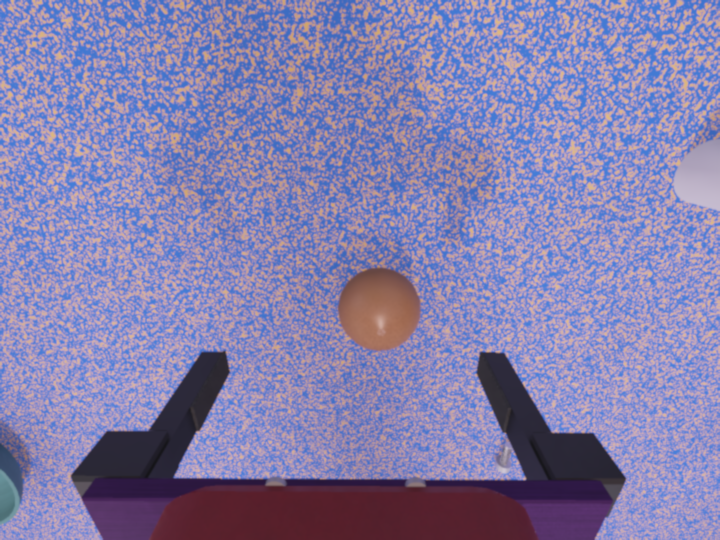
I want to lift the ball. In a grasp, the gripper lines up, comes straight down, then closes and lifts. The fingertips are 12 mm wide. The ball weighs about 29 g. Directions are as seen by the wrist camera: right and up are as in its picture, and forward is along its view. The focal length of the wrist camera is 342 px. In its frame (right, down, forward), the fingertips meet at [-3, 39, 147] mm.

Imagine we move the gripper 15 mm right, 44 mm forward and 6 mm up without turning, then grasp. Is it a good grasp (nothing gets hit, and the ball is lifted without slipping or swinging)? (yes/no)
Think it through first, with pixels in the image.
Open fingertips: [285, 330] and [477, 330]
Their height above the table: 25 mm
Way in: clear.
The fingers overlap it by 19 mm from their tips.
Width at the pads: 41 mm
Once gripped, the pads press on it about 20° from head-on.
Weight: about 29 g
Center of mass: [379, 308], 13 mm horizontally from the middle of where it's gripped
The pads can hold that.
Answer: yes
